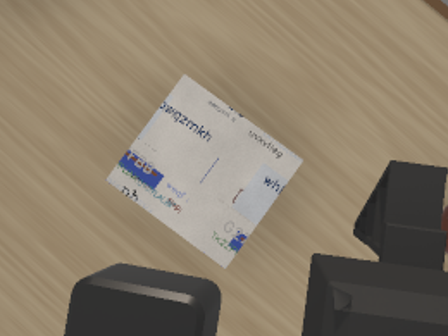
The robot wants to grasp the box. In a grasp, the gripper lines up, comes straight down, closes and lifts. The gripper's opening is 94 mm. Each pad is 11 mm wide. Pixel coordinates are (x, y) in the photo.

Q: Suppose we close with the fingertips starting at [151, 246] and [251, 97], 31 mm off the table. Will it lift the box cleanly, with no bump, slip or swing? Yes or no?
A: Yes
